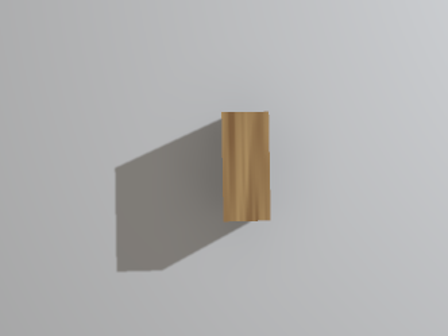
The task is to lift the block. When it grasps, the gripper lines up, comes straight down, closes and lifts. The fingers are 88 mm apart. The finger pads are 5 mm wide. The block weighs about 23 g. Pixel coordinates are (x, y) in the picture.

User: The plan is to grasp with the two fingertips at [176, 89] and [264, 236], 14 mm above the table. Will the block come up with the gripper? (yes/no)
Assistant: no
